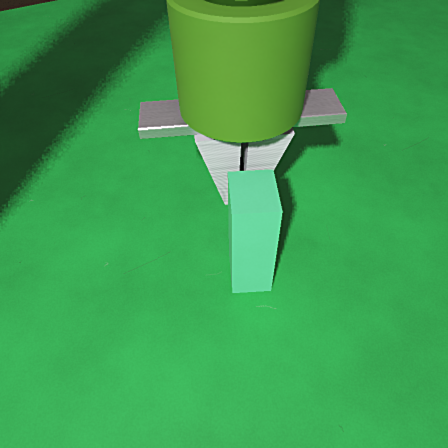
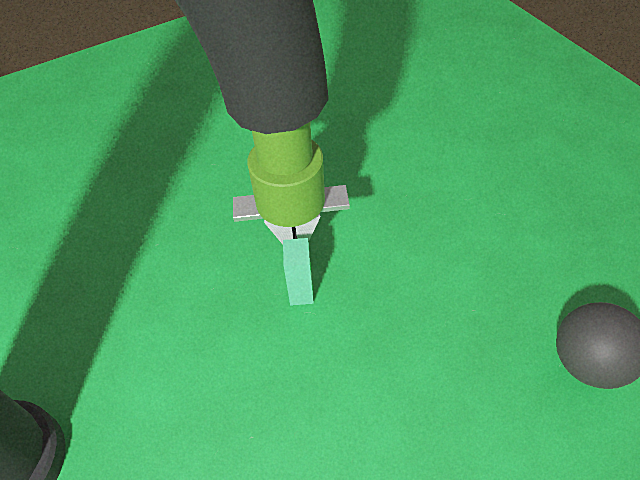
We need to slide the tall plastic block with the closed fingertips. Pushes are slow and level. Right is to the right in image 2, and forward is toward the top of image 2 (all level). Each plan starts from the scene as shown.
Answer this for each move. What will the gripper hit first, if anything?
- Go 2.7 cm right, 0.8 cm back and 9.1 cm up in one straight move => Nothing
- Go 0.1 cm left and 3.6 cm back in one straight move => The tall plastic block
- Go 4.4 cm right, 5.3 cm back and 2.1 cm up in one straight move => The tall plastic block
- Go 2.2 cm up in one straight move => Nothing
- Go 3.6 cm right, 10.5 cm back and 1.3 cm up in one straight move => The tall plastic block
